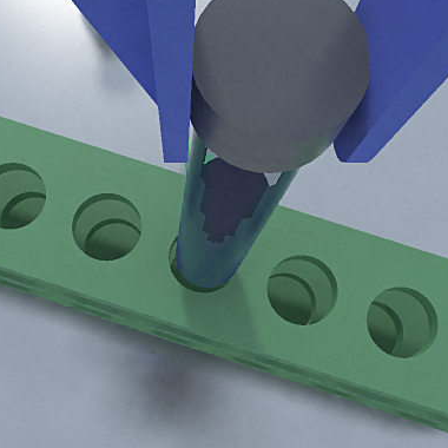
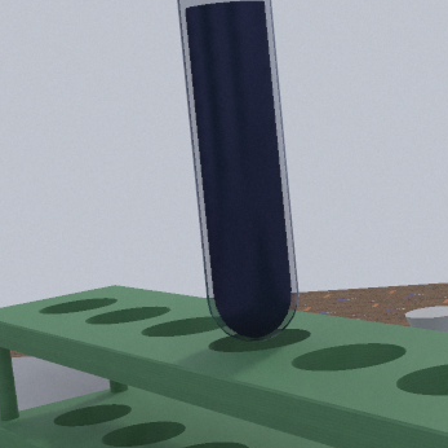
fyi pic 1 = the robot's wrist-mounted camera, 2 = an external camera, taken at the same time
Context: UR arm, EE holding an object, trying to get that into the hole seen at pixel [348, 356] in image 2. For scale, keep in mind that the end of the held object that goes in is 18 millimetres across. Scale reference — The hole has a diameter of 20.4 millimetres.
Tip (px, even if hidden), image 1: (205, 261)
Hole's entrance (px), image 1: (302, 289)
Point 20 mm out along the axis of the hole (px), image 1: (317, 277)
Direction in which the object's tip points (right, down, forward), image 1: [-0.03, 0.21, 0.98]
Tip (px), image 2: (257, 340)
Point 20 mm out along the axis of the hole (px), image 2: (335, 244)
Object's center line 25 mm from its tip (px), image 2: (244, 213)
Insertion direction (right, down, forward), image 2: [0.12, 0.99, 0.08]
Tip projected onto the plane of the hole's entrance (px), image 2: (257, 341)
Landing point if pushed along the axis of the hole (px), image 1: (205, 261)
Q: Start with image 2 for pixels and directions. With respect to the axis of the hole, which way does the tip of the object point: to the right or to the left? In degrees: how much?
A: 1° left
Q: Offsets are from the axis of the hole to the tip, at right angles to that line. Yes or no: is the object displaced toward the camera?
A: No
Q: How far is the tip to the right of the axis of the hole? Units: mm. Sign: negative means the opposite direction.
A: -16.4
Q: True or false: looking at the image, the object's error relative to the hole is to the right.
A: False
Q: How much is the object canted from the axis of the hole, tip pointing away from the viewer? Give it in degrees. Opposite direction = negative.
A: 0
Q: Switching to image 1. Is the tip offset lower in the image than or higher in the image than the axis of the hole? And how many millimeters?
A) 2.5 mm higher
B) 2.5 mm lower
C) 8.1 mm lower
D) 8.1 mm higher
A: D
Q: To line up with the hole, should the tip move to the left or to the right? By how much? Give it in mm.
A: 27.7 mm right
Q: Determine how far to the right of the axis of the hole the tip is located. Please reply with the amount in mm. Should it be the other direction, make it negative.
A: -27.7
